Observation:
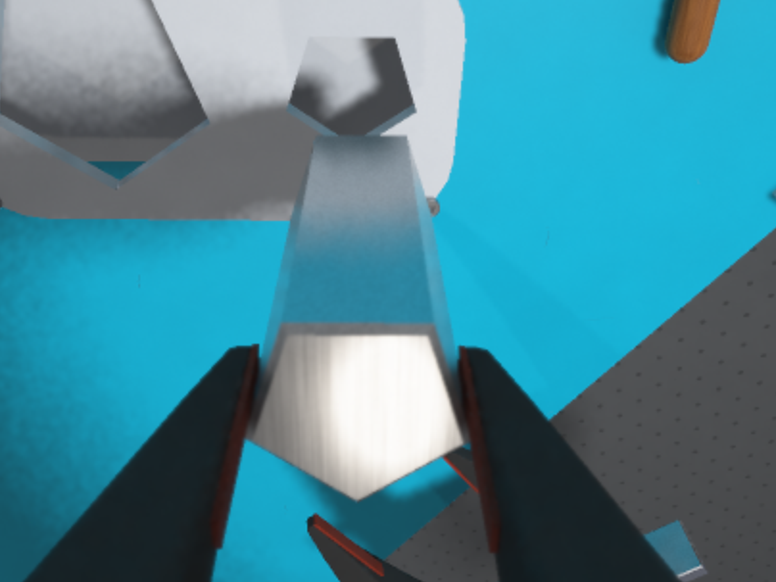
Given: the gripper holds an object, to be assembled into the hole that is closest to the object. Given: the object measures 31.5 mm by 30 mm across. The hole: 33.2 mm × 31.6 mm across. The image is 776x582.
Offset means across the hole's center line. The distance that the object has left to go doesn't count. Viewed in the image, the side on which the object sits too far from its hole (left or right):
Right

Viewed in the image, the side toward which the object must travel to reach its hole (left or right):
Left

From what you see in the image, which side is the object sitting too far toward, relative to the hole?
The right

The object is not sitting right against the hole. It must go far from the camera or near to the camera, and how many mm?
Near to the camera, by 7 mm.

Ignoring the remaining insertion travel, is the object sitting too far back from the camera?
Yes.

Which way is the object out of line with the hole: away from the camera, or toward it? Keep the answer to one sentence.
It is out of line away from the camera.

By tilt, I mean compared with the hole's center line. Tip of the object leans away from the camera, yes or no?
Yes

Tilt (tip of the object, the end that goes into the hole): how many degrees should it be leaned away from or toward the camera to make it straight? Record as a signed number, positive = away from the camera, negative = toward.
-12°

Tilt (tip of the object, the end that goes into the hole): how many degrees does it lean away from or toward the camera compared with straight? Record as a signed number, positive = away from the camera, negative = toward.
12°
